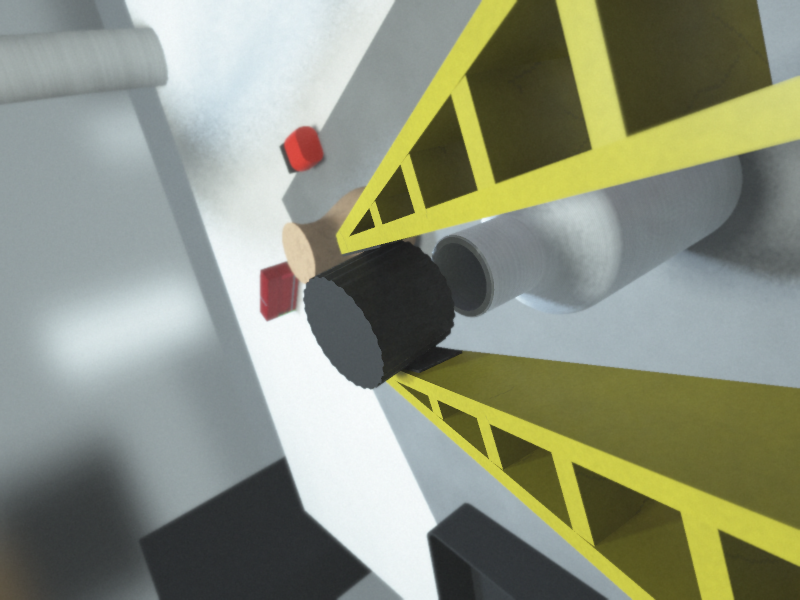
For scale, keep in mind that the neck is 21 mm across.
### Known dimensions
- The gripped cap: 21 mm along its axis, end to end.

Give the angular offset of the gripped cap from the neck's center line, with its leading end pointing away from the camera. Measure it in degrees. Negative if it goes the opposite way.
0.6

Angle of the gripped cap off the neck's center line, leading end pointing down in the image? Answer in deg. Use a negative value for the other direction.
-6.0

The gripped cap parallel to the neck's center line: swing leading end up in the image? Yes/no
No

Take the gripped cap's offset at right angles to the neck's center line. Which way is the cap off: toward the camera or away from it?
Away from the camera, 3.5 mm.

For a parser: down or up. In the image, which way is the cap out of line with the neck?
up

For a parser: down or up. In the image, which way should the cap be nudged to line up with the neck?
down

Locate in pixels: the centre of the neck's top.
(459, 277)

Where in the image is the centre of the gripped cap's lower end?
(411, 292)

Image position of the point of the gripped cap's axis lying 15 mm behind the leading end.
(363, 321)

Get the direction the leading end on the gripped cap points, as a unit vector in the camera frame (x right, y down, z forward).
[0.72, -0.43, 0.54]

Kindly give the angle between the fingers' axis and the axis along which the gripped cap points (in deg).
79.6

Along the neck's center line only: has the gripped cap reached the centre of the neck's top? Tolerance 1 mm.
No

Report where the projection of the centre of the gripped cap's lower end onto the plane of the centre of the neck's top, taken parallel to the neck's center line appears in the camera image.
(448, 276)

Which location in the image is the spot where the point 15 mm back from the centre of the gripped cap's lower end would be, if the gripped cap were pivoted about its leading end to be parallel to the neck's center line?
(359, 315)
